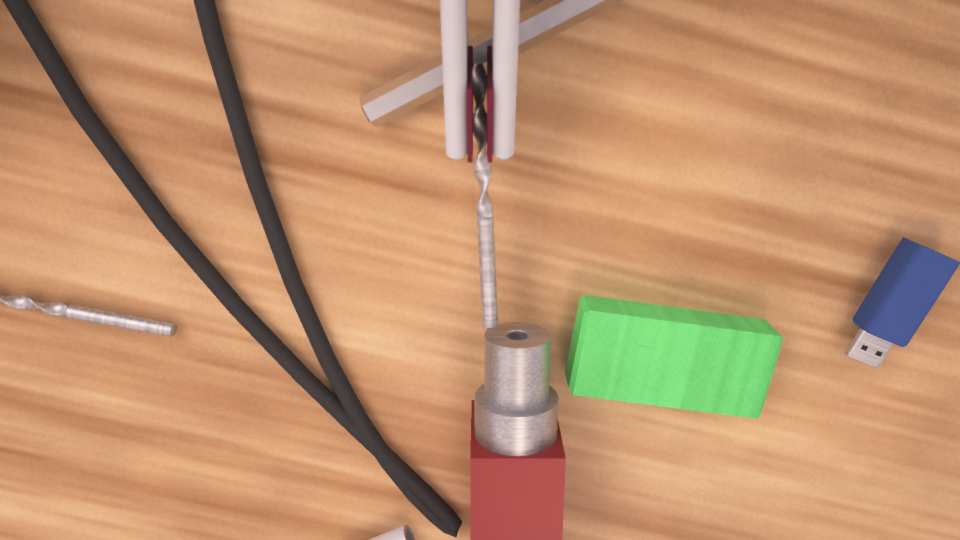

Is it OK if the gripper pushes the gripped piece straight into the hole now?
Not yet. Swing the gripped piece's tail end 3° to the right, pivoting on its leading end. Move the gripped piece 5.5 mm to the right and 0.5 mm nearer to the camera. Then guide it straight in.
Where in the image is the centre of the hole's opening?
(517, 334)
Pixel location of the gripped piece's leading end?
(490, 326)
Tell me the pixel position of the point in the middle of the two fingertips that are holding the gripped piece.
(479, 138)
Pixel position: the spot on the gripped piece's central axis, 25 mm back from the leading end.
(484, 205)
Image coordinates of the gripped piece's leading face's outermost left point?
(482, 326)
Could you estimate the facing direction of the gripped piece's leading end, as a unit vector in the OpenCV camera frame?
[0.05, 0.94, 0.33]
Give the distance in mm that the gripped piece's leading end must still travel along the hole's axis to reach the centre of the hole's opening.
1.5 mm
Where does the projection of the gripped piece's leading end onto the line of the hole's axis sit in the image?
(517, 327)
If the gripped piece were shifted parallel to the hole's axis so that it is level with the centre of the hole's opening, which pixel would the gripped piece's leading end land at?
(490, 333)
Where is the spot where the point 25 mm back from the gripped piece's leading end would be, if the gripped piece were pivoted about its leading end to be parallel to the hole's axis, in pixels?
(490, 205)
